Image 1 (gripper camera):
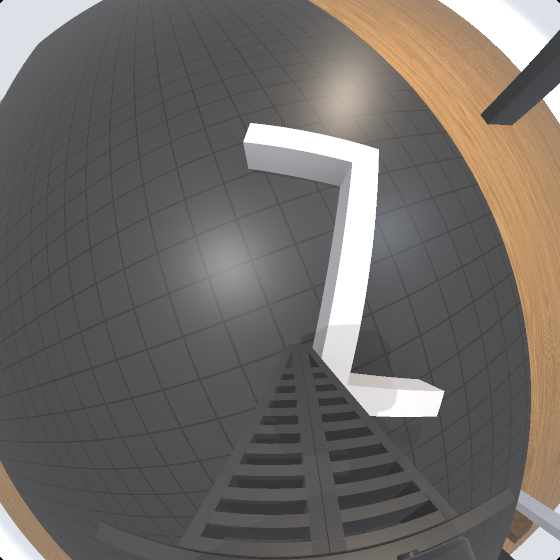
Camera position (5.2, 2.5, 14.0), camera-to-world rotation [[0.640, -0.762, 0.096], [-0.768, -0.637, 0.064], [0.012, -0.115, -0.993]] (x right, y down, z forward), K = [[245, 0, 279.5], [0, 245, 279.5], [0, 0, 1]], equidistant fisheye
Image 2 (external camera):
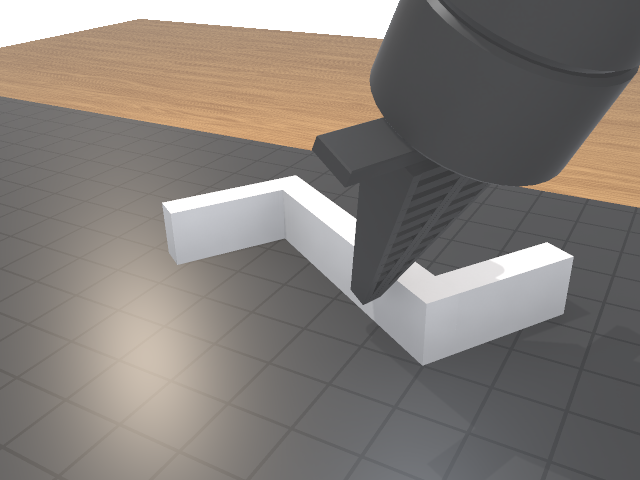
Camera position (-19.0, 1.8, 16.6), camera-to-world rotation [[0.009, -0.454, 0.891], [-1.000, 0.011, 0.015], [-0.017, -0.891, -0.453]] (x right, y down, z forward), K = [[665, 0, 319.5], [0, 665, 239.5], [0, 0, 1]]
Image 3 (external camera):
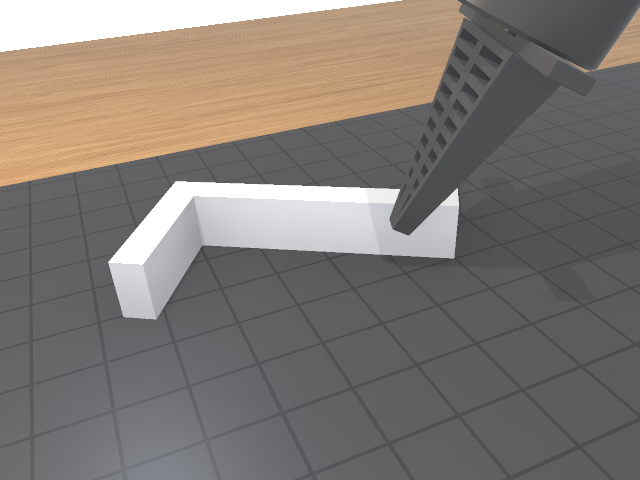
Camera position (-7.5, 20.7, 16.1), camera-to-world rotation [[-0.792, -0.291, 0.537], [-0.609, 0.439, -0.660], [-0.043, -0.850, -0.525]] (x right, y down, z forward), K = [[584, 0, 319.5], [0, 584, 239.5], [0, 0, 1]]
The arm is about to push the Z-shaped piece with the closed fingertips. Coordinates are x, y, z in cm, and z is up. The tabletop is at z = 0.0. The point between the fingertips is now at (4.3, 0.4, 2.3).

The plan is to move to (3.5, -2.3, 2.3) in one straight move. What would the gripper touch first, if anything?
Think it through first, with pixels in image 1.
Path of the gripper's tip: (298, 351) to (327, 393)
Height above the table: 2.3 cm to 2.3 cm
After 0.1 cm, a finger hits the Z-shaped piece at (318, 373).
Answer: The Z-shaped piece
